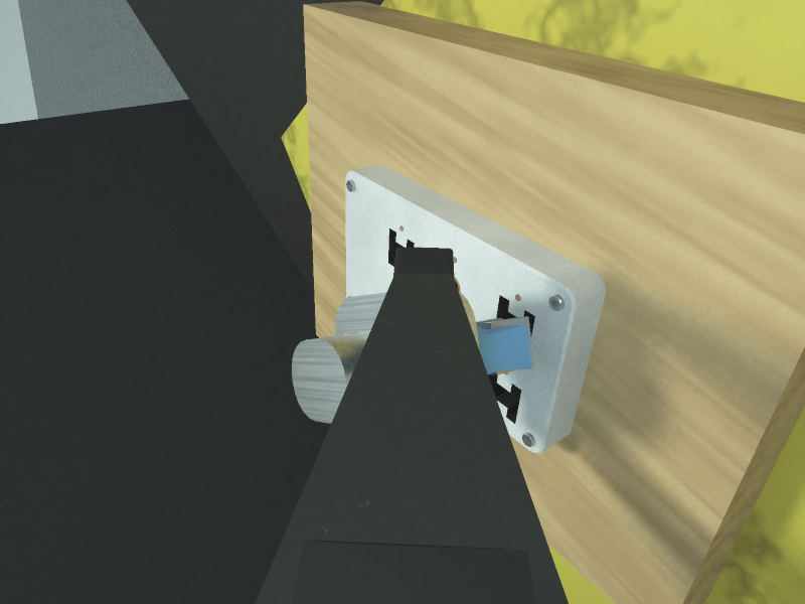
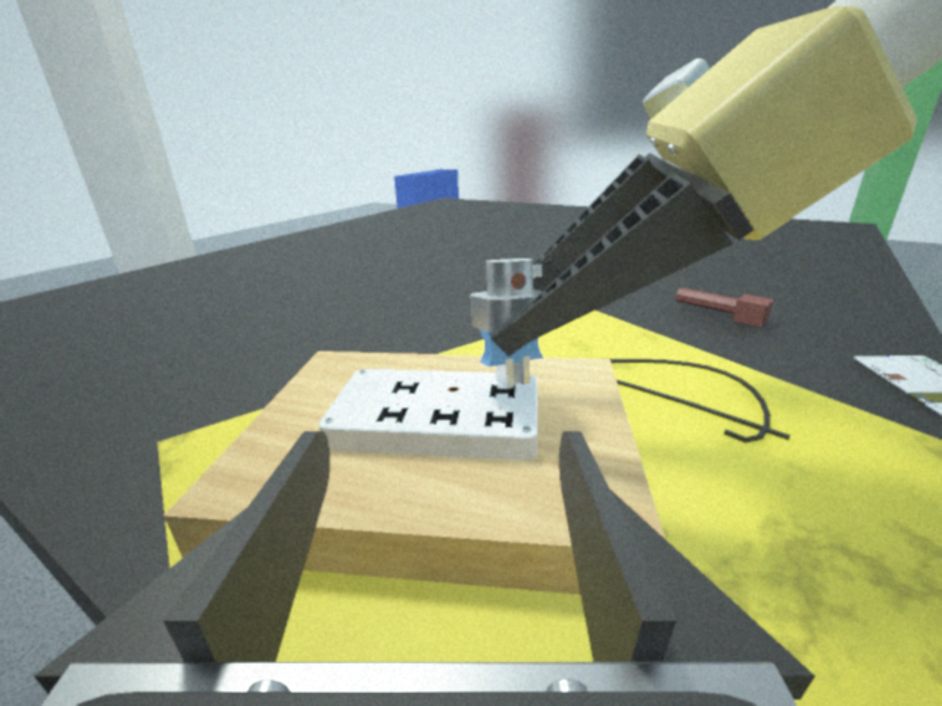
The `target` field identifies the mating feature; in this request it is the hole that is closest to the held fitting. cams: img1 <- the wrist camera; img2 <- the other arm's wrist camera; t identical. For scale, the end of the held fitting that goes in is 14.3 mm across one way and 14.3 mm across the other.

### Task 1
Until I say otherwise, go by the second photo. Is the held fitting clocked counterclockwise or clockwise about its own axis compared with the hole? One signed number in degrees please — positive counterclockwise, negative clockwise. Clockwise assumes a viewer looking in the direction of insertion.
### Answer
31
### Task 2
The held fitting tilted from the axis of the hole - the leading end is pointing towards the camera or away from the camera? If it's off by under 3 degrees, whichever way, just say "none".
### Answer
towards
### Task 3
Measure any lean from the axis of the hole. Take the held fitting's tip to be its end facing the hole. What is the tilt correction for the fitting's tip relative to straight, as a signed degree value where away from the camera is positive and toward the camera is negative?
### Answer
+12°
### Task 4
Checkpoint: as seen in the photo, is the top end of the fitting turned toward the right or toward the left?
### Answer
left
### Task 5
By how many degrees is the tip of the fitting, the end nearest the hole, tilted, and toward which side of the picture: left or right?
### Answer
2° to the right
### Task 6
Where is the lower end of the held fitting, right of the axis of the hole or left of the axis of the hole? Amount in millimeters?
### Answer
right, 5.6 mm
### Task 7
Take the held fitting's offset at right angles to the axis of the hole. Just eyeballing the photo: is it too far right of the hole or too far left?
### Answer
It's too far right.
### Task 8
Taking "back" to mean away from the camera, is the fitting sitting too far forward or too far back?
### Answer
too far forward
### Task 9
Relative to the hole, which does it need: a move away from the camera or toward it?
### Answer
away
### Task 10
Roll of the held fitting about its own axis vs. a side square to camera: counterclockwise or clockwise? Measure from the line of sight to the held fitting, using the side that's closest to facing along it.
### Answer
counterclockwise
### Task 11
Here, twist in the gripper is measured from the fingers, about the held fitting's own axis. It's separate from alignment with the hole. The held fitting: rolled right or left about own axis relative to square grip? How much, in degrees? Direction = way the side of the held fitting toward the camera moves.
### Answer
right, 31 degrees
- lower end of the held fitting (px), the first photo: (513, 341)
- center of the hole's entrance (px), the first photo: (513, 325)
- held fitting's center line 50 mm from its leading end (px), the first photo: (377, 368)
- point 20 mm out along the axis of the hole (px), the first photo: (466, 347)
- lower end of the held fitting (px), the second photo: (512, 382)
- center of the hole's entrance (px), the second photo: (502, 391)
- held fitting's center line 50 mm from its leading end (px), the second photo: (510, 293)
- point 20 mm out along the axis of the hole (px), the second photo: (502, 359)
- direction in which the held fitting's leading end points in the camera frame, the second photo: [0.05, 0.97, 0.24]
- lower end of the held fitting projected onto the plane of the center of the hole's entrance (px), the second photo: (512, 391)
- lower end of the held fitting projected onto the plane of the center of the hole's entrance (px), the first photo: (527, 334)
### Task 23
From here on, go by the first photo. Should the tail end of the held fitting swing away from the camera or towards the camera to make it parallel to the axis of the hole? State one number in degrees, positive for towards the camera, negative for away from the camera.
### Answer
-8
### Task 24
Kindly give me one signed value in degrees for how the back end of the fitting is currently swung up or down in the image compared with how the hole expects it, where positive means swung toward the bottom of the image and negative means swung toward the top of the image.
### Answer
-10°
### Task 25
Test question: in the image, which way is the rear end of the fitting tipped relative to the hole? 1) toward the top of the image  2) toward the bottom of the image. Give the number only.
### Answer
1
